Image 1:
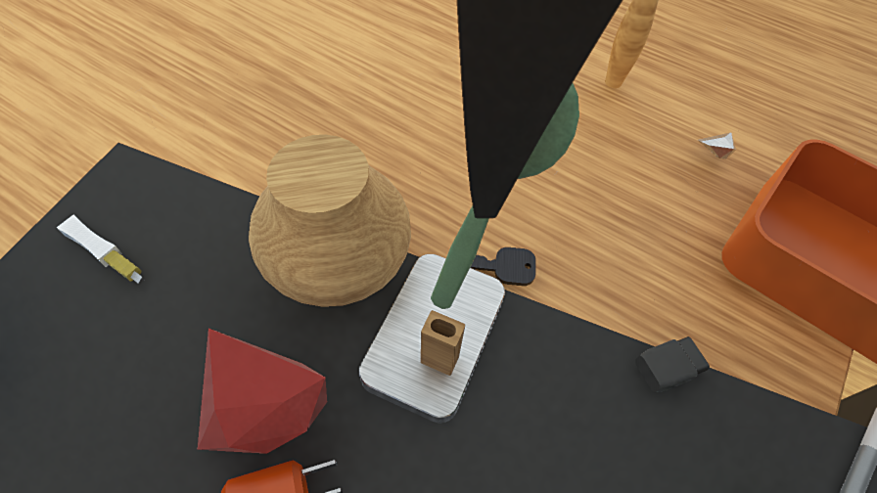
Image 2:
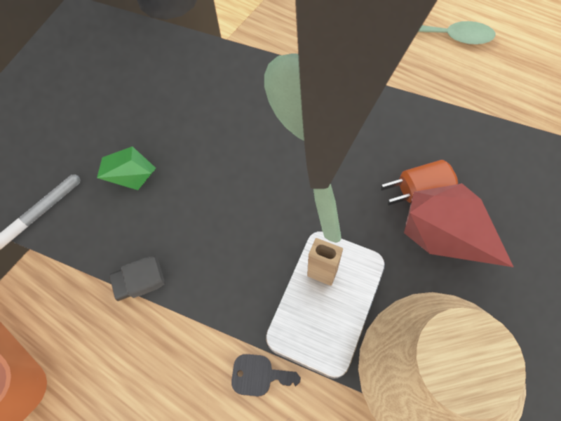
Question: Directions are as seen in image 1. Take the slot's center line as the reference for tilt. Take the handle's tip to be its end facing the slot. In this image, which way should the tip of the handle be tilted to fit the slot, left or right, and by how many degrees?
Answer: Right, 8 degrees

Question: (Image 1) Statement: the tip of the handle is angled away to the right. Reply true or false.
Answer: false

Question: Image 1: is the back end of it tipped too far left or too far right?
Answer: right

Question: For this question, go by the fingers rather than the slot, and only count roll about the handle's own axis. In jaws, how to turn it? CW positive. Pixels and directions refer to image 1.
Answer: -25°

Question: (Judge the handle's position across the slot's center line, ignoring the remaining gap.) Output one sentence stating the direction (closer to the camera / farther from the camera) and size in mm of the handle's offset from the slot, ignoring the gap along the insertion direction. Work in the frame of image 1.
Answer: The handle is 1 mm farther from the camera.

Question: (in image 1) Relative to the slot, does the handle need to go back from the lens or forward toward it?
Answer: Forward toward the lens, 1 mm.

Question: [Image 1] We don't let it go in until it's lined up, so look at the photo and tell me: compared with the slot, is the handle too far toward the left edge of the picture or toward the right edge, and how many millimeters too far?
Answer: Toward the left edge, 3 mm

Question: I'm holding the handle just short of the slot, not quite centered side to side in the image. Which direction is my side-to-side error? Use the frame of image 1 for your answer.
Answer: Leftward.

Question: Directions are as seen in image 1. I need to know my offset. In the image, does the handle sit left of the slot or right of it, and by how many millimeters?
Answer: Left of it, 3 mm
